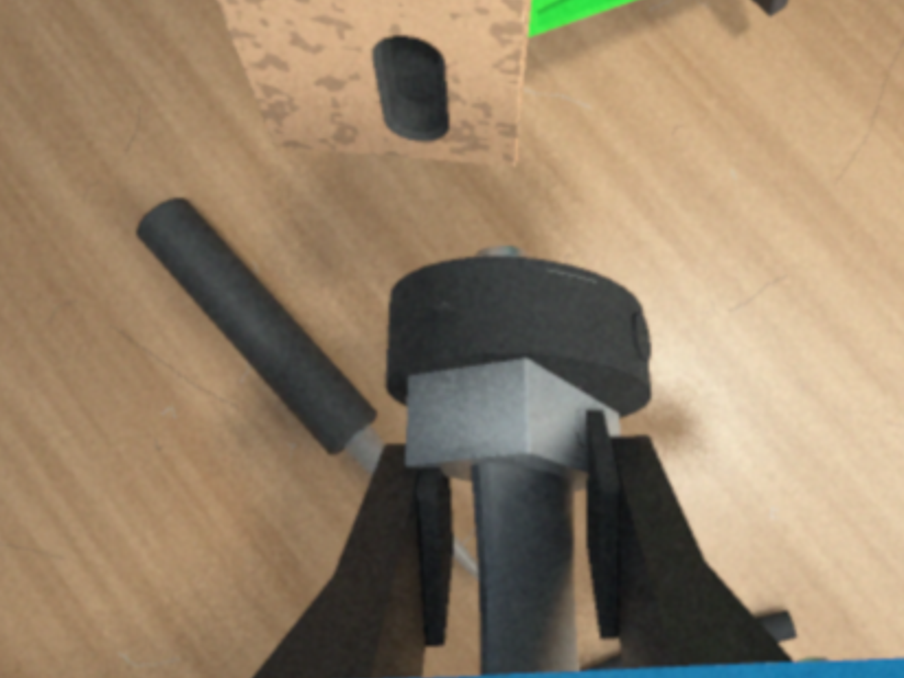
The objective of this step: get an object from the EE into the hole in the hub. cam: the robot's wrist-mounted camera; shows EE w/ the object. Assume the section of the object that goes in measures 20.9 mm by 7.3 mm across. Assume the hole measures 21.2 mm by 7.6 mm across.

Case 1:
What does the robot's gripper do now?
Tilt the object's rear end 6.3 degrees to the left and 3.2 degrees nearer to the camera, pivoting on its tip. Turn it 25.6 degrees clockwise, as seen from its rear end. Move the object 18 mm to the left and 9 mm nearer to the camera. Then guide it straight in.
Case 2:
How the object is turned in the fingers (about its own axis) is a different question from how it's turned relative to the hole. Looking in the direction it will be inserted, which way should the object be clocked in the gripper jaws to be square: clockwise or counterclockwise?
Clockwise
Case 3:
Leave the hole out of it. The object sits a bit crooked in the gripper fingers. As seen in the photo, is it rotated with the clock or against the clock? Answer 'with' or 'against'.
against
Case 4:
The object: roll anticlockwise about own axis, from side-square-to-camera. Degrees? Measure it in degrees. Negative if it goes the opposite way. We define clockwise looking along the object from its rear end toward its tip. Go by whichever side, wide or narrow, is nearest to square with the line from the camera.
23.0
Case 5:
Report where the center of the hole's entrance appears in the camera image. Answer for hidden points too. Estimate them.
x=412, y=93
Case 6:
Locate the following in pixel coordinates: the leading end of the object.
x=521, y=272
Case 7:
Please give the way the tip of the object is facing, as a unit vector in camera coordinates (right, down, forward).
[-0.04, -0.90, 0.44]
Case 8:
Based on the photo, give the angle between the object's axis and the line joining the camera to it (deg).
68.4
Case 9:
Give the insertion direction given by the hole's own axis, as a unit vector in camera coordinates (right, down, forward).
[0.07, -0.86, 0.50]
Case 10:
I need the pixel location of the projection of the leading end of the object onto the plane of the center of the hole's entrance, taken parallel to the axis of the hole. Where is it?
x=531, y=148
